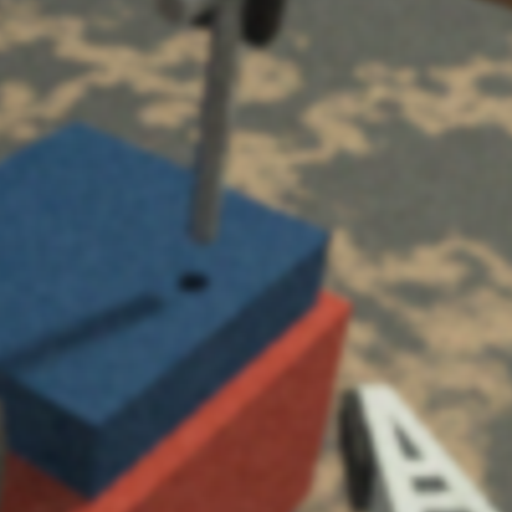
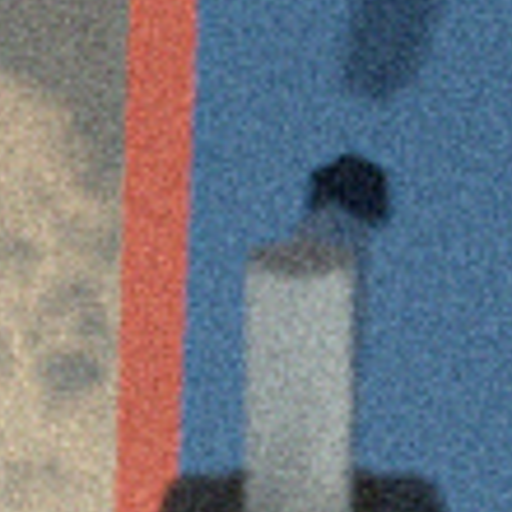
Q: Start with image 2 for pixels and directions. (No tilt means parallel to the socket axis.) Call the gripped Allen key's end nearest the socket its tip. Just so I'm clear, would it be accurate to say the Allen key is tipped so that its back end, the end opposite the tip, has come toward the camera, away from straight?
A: Yes

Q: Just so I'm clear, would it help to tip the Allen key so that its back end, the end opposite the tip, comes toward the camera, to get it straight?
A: No

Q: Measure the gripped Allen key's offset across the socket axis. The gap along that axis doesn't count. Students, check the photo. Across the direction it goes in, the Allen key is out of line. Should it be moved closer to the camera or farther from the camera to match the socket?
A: Farther

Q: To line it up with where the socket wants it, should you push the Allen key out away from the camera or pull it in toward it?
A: Push out

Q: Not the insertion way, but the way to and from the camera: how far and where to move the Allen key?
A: 0.7 mm farther from the camera

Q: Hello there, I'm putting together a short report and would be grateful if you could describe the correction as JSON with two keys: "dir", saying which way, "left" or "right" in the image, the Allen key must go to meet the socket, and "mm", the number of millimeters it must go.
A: {"dir": "right", "mm": 1.3}

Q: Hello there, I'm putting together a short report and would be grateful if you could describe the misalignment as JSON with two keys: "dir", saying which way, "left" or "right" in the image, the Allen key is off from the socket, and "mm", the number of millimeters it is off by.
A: {"dir": "left", "mm": 1.3}

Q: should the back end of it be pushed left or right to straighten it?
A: right

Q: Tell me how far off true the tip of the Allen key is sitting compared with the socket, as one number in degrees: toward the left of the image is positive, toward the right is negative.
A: -2.4°

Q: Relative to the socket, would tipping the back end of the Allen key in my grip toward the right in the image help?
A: Yes
